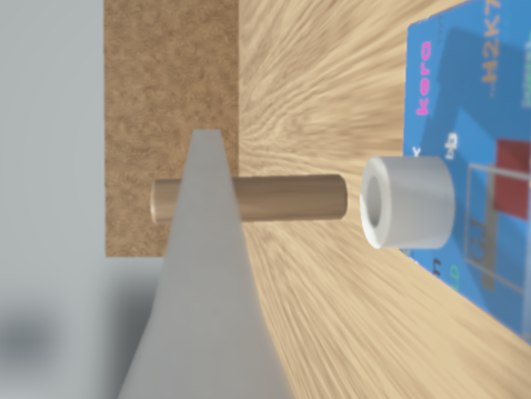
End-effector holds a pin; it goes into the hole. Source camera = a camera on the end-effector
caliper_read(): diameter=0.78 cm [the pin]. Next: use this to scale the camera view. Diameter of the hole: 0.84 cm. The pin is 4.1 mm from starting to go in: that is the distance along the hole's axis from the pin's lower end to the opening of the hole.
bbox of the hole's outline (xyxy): [365, 176, 380, 227]
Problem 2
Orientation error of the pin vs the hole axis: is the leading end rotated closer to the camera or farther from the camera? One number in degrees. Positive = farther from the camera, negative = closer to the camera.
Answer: -1
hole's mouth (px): x=372, y=201
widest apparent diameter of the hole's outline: 51 px
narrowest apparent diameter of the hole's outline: 16 px
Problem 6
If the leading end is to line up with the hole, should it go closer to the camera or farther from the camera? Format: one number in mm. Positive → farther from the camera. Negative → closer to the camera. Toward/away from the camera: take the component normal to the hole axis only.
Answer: -3.0
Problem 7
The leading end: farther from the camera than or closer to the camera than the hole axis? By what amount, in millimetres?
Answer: 3.0 mm farther
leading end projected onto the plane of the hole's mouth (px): x=367, y=196
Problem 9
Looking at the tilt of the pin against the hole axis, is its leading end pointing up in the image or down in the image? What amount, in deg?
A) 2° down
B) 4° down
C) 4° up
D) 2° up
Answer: D
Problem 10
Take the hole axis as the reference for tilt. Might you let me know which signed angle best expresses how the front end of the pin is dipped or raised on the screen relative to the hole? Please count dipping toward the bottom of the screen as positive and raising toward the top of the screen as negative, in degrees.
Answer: -2°
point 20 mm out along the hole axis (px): x=251, y=201
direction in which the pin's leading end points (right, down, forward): [1.00, -0.03, -0.02]
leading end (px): x=343, y=196
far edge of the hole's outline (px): x=365, y=201
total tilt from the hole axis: 2°
